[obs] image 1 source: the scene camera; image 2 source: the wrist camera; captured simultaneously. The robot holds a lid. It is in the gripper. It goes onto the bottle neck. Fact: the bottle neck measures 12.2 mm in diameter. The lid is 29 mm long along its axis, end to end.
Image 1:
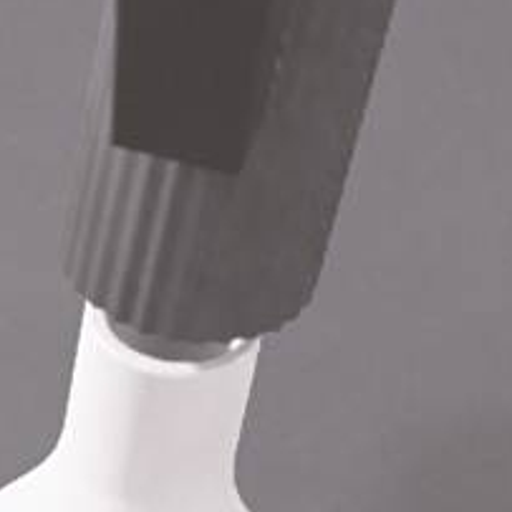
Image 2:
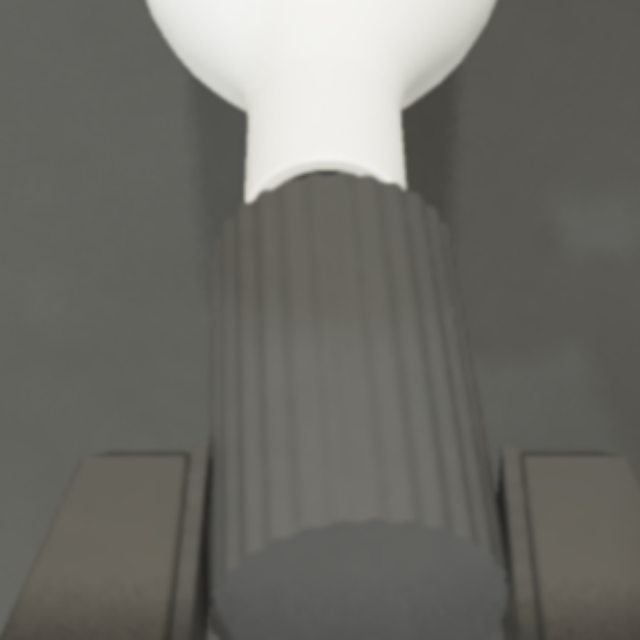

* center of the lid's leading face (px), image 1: (186, 260)
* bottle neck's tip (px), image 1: (174, 315)
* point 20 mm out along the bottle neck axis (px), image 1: (220, 86)
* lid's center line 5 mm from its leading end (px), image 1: (200, 203)
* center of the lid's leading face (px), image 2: (332, 264)
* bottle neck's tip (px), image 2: (326, 220)
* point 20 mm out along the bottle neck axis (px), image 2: (329, 425)
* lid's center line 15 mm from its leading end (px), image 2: (345, 425)
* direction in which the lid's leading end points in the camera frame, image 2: [-0.07, -0.66, 0.75]
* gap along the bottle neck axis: 0.47 cm
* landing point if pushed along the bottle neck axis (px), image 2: (331, 220)
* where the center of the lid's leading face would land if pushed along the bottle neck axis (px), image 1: (176, 311)
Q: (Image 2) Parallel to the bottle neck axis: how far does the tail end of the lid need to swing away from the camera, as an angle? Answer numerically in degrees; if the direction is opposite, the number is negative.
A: -1
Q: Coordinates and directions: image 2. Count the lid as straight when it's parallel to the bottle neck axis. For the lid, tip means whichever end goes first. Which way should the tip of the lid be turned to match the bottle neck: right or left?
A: Right
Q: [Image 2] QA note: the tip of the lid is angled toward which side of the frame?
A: Left
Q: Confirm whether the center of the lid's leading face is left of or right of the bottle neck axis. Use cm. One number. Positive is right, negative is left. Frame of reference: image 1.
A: 0.01
